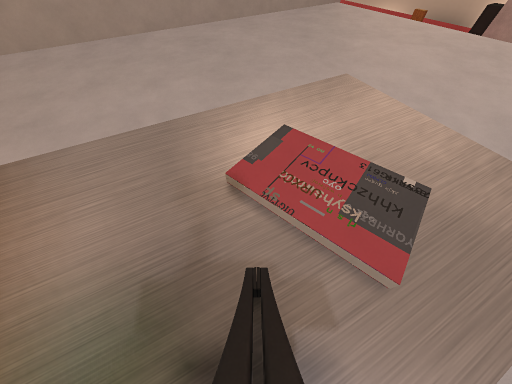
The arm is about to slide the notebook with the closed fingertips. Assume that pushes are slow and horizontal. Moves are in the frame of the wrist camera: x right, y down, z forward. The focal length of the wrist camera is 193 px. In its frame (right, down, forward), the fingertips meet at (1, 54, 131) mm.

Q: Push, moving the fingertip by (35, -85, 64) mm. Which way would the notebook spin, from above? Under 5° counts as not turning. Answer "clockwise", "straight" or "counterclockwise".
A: clockwise

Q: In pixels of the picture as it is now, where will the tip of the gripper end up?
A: (290, 160)

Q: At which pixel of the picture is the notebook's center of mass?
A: (322, 185)

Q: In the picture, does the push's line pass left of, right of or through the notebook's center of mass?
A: Left of it

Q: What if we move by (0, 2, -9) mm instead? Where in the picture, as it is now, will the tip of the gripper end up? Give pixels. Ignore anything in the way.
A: (256, 280)
